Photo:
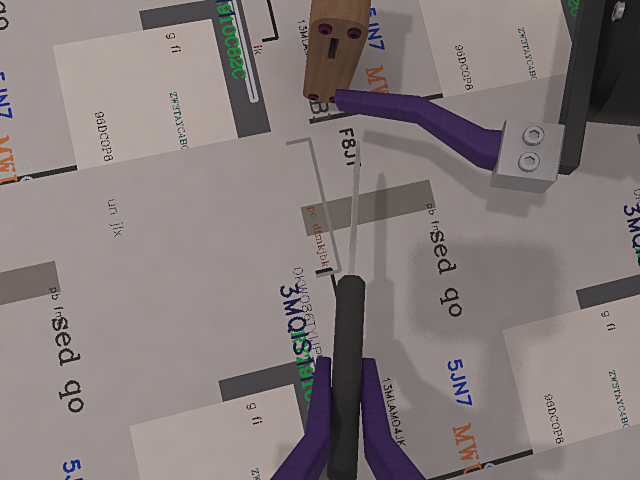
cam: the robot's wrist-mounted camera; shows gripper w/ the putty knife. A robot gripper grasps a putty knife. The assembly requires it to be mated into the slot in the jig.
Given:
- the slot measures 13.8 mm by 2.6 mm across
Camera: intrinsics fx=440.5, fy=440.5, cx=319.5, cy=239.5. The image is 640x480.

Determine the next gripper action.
Tilt the putty knife's back end 8 degrees further from the camera, pivoting on its tip. Turn it 7 degrees clockwise, as seen from its back end. Shift the putty knife 11.5 mm to the left and 9.1 mm nearer to the camera. Then guide it straight in.
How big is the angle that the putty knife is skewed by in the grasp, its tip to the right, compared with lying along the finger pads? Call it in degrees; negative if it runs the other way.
2
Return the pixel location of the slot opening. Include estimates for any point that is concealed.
(332, 50)
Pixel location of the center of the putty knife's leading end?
(357, 143)
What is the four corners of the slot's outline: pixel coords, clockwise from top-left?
(331, 39), (339, 40), (334, 61), (326, 60)
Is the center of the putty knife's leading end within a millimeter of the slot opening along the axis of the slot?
no
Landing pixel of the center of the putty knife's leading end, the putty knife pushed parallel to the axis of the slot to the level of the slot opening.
(364, 66)
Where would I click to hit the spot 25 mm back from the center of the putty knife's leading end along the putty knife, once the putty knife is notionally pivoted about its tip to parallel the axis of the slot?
(351, 214)
